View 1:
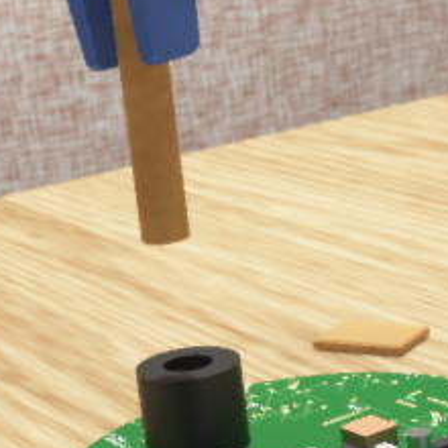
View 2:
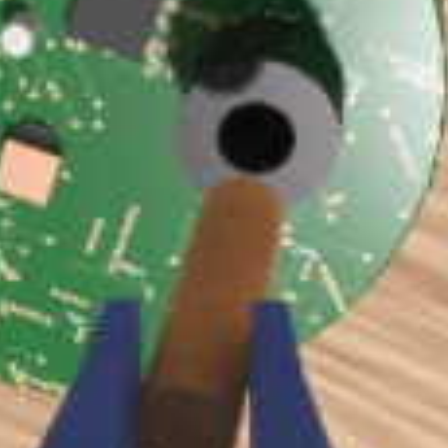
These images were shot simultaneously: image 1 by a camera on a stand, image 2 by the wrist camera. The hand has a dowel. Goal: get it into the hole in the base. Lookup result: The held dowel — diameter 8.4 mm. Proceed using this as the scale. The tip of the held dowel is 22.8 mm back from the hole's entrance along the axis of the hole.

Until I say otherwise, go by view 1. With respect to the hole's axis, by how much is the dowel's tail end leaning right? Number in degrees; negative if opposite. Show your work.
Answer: Tip at (165, 237)
20 mm back along its center line: (151, 123)
If it were straight, that would be at (151, 123)
The difference has a component of 0.2 px right
At about 5.97 px/mm, that's 0.2 / 5.97 = 0.0 mm
Its tail end leans asin(0.0 / 20) = 0° that way
Answer: 0
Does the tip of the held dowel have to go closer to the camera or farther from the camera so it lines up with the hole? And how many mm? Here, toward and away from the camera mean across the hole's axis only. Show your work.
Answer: View 1: tip at (165, 237), hole at (187, 363)
View 2: tip at (241, 216), hole at (255, 138)
Let g be the gap along the axis, d the offset away from view 1's camera, and s the offset to the right in view 1
s ≈ -1.0 mm
In view 1 it looks 21.5 mm out along the axis: 0.95 g + 0.31 d = 21.5
In view 2 it looks 0.3 mm across the axis (right is positive): 0.76 d - 0.64 s = 0.3
Solving: g = 22.8 mm, d = -0.4 mm
Answer: 0.4 mm farther
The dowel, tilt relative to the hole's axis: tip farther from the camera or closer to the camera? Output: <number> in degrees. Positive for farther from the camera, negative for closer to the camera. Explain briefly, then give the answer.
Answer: If it were straight, the dowel would be seen about 76° from end-on
It's seen about 74° from end-on
Its tail end leans 76 - 74 = 2° closer to the camera, so its tip points farther from the camera
Answer: 2
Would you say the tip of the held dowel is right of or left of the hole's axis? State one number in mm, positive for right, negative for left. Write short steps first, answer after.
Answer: Tip at (165, 237), hole at (187, 363)
Gap along the axis ≈ 22.8 mm
Pushed straight in, it lands at (182, 364)
Its miss has a component of 6.0 px left
Scale that way ≈ 5.79 px/mm
Offset = 6.0 / 5.79 = 1.0 mm
Answer: -1.0
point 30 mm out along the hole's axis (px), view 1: (166, 195)
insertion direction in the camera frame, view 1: [0.11, 0.97, 0.21]
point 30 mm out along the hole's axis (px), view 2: (229, 258)
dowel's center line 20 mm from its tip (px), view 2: (217, 307)
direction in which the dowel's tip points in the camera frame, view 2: [0.26, -0.45, 0.85]
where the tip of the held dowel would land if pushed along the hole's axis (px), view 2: (260, 129)
